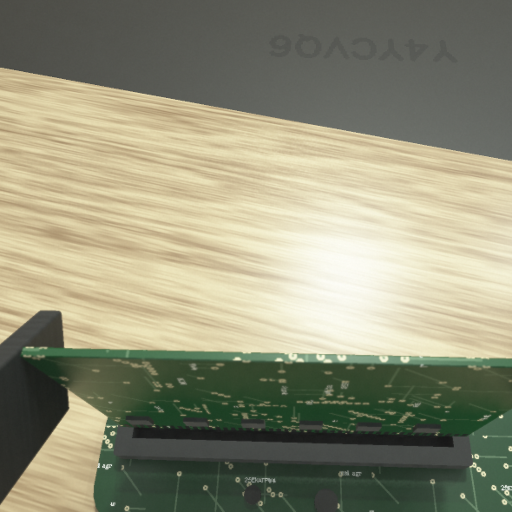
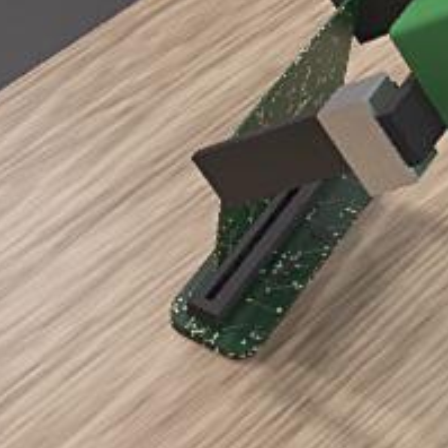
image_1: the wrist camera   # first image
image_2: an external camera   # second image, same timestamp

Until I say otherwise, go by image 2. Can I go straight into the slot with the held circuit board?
Yes. It's lined up and straight, so slide it straight in.

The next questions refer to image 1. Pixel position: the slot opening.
(291, 436)

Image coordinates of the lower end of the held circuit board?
(292, 428)

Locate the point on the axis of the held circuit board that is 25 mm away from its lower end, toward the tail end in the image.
(292, 408)

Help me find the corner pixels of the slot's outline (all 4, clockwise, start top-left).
(136, 426), (449, 435), (451, 447), (134, 438)

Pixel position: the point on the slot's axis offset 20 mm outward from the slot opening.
(291, 423)

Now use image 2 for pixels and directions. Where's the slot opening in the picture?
(271, 219)

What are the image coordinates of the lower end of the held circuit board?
(276, 191)

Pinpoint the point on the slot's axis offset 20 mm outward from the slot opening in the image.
(277, 181)

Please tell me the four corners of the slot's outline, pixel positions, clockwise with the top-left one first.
(325, 144), (332, 147), (213, 300), (205, 296)

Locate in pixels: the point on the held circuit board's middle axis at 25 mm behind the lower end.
(284, 142)

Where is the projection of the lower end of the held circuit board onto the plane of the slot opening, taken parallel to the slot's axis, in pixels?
(272, 219)

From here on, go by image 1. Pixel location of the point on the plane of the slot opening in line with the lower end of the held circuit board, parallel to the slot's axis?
(292, 438)

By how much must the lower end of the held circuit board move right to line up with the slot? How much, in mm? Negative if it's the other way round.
-0.2

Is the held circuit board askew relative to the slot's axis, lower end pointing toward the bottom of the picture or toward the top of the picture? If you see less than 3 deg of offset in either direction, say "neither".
neither

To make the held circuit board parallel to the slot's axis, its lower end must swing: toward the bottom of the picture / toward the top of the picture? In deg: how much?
down, 0.1 deg
